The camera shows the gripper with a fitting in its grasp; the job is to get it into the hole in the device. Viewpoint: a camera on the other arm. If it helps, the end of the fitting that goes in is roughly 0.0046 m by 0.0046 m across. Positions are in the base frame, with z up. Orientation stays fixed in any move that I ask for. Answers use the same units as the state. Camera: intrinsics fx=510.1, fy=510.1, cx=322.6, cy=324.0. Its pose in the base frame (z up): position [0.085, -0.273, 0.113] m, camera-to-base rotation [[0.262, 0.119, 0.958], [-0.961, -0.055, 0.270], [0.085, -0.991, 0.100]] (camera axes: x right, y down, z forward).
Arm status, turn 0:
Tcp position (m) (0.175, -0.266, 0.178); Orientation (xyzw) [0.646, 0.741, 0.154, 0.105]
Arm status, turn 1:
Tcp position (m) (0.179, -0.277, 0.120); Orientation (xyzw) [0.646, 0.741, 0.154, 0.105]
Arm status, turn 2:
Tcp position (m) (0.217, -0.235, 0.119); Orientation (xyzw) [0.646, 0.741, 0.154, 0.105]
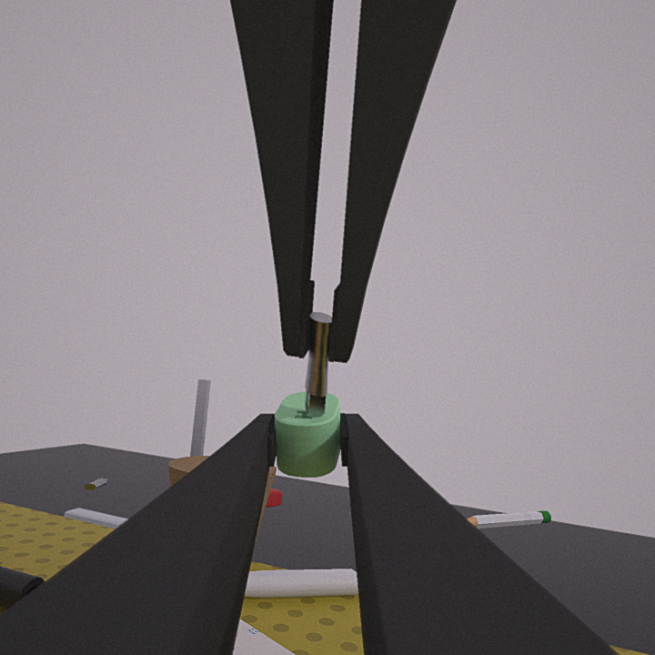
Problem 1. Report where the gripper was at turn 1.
(0.179, -0.277, 0.120)
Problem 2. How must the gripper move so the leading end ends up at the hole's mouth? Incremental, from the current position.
(0.000, 0.003, 0.000)
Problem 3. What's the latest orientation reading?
[0.646, 0.741, 0.154, 0.105]
